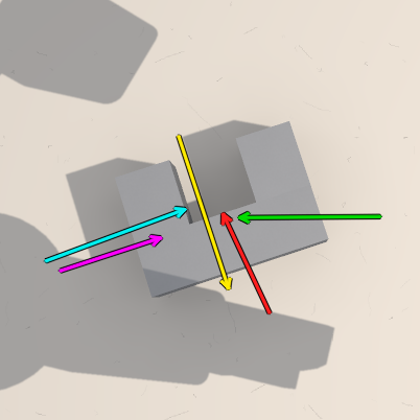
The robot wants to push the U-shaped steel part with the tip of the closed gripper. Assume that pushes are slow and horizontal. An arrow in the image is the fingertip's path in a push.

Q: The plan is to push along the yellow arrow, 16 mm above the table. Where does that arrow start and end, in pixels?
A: From [178, 136] to [228, 288]

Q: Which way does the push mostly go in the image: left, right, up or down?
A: down

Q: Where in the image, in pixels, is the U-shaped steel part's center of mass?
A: [225, 217]

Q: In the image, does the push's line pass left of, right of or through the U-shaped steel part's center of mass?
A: Left of it

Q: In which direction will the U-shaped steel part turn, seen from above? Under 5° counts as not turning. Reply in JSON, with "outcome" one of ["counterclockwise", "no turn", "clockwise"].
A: {"outcome": "counterclockwise"}
